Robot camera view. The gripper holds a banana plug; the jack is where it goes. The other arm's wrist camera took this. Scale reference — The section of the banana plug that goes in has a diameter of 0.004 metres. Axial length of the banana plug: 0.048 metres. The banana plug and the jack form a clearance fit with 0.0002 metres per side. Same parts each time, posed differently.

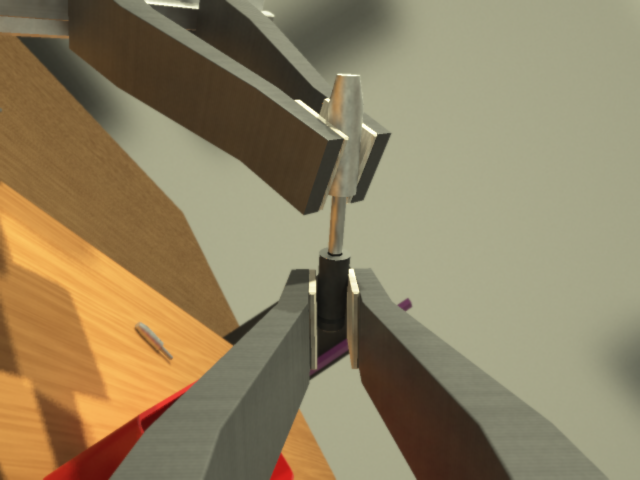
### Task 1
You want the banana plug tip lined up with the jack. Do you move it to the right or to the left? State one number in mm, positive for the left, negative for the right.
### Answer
0.0

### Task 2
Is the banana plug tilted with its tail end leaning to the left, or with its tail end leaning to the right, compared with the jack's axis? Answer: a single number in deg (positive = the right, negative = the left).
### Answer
0.0
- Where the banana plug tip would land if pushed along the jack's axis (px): (335, 253)
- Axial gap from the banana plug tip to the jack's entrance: 0.2 mm

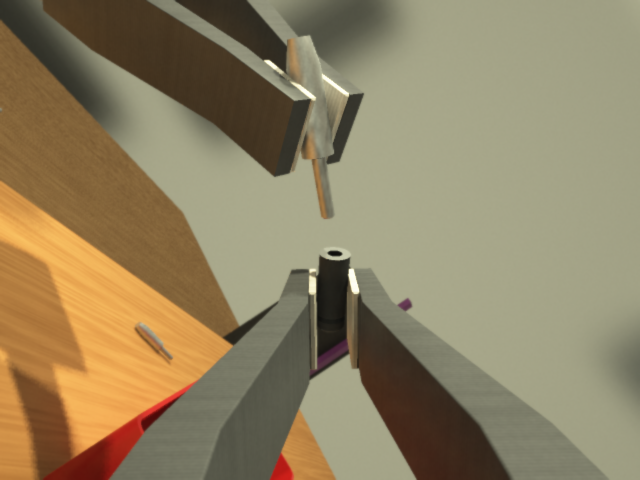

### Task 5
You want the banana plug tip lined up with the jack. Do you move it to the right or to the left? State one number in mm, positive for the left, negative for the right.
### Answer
-2.6

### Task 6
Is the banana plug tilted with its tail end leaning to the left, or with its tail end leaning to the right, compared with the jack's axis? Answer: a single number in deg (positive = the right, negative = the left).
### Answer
-12.6
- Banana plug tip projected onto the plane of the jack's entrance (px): (326, 246)
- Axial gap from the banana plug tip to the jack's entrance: 9.1 mm

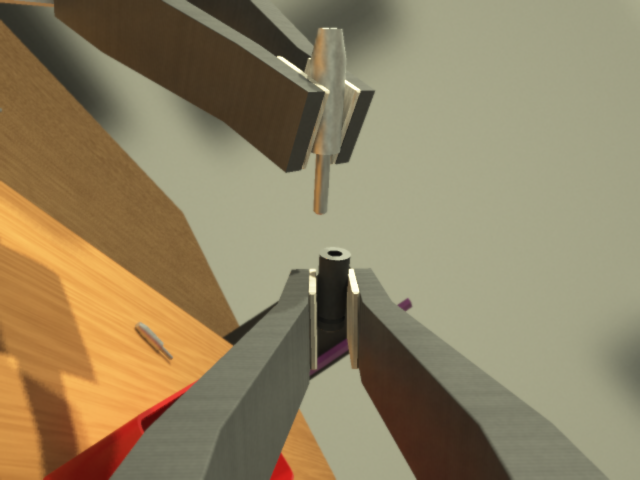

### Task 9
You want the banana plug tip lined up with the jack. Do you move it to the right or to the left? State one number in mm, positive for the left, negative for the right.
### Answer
-5.0

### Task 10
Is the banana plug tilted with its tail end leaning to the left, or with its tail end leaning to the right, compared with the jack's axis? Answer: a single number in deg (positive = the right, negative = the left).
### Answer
-0.2
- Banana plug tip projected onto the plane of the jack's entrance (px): (318, 246)
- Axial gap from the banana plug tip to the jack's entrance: 10.4 mm

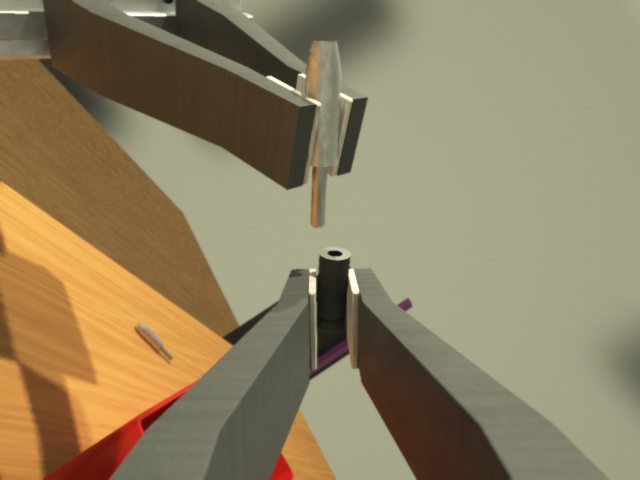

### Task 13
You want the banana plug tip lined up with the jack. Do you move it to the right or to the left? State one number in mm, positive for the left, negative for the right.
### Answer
-5.4

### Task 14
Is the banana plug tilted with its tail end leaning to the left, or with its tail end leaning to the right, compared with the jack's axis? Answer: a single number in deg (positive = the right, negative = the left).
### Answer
-0.9
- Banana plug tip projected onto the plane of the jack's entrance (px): (316, 250)
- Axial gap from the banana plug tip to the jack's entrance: 7.5 mm

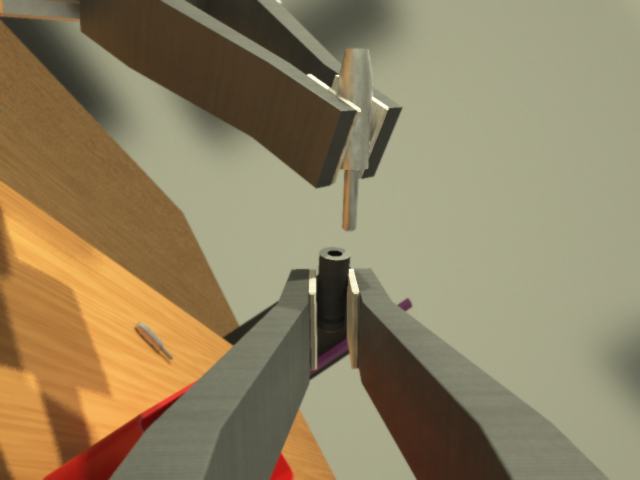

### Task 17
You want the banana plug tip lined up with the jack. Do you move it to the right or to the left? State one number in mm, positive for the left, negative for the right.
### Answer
3.4

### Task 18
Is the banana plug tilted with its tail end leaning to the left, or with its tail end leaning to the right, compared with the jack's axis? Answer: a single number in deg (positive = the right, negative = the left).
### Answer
-2.3
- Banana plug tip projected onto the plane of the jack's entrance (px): (347, 249)
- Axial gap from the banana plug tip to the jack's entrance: 6.2 mm

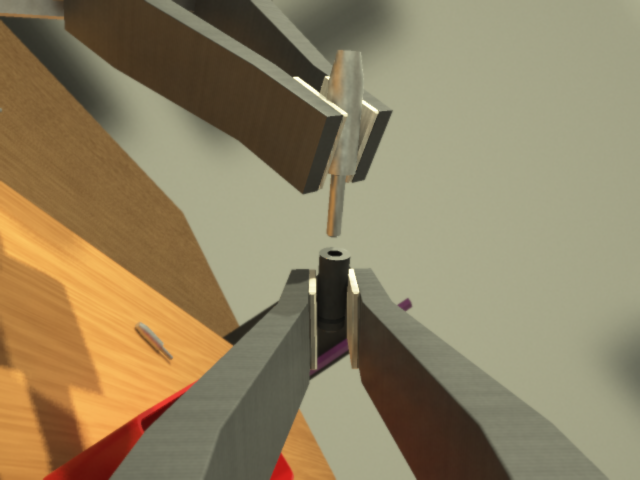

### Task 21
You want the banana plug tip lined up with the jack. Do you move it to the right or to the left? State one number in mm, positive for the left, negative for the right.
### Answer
-0.8

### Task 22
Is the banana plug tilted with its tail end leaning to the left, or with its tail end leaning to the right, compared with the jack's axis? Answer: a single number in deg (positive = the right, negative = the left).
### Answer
0.7
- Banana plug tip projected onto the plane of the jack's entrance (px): (332, 254)
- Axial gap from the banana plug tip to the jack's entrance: 5.6 mm

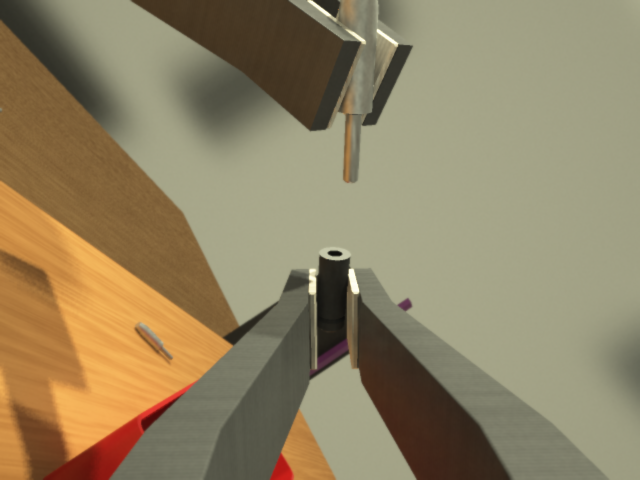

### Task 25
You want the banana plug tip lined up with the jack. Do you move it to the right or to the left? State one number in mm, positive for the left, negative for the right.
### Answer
2.6

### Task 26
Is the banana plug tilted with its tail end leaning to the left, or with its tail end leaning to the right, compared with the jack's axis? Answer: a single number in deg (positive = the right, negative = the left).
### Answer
-2.0
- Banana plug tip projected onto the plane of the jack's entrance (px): (344, 257)
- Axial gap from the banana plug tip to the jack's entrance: 21.9 mm

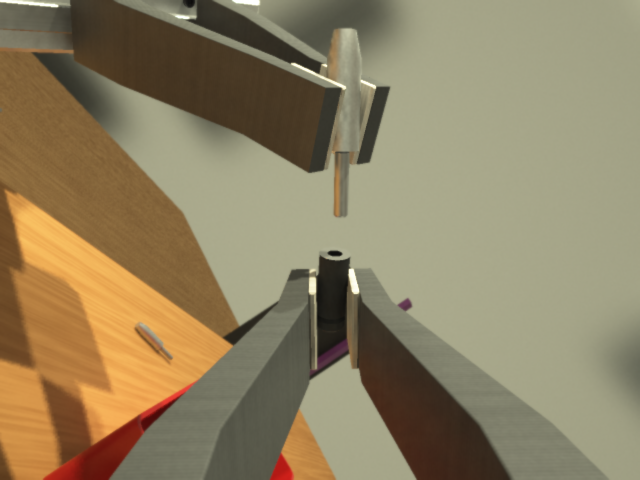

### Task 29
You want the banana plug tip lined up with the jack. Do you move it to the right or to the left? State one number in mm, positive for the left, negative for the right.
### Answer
0.8

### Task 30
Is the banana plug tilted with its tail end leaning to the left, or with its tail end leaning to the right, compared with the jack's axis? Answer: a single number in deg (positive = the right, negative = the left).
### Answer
-3.1
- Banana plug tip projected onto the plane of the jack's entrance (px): (337, 252)
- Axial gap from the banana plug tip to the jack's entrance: 10.9 mm
